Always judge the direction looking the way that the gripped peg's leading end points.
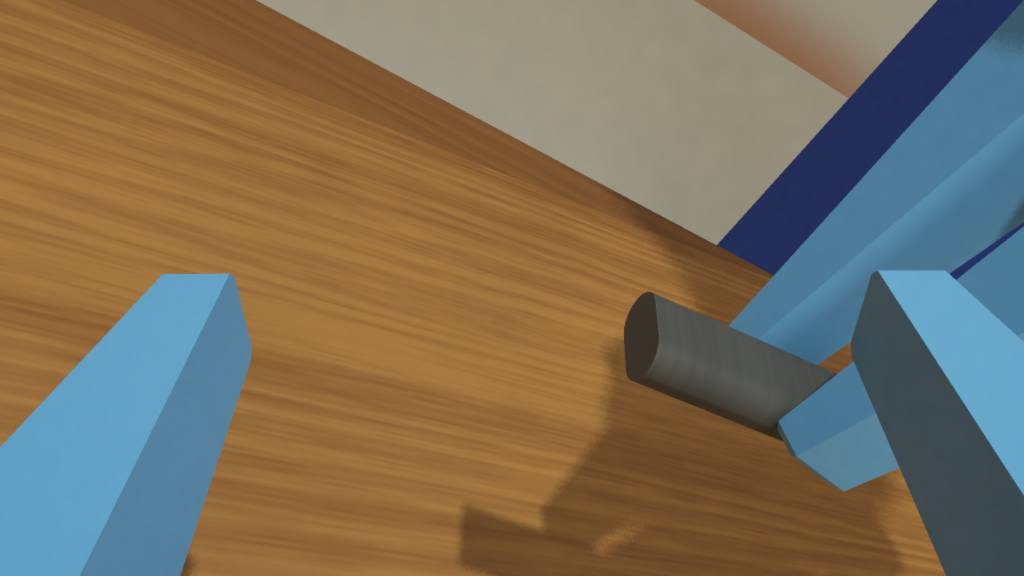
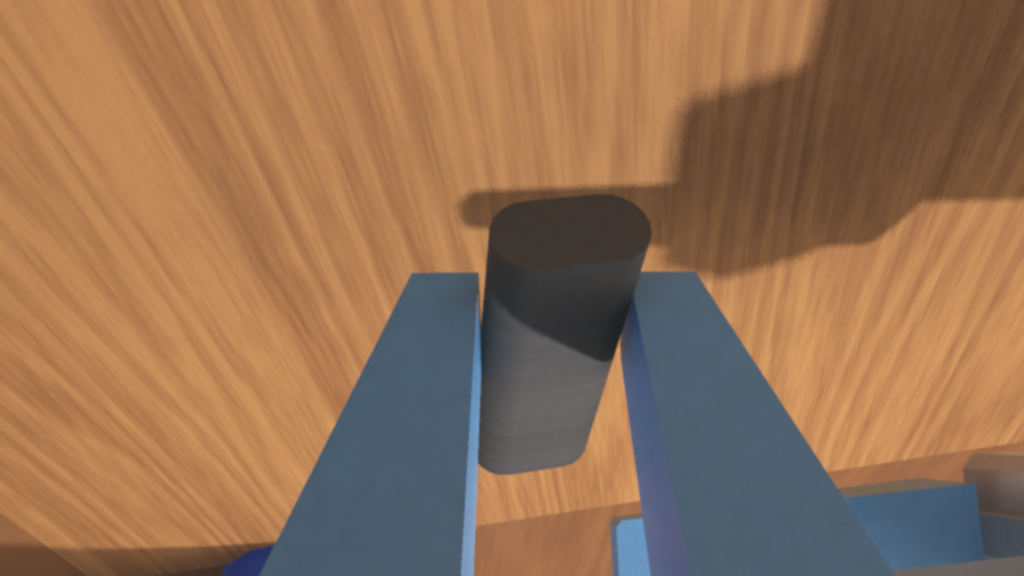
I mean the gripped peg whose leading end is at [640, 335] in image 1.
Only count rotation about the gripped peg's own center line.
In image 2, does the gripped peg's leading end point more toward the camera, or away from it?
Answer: away
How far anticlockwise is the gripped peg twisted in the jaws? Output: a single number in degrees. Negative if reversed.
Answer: 11.3
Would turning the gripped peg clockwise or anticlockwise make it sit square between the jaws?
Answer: clockwise
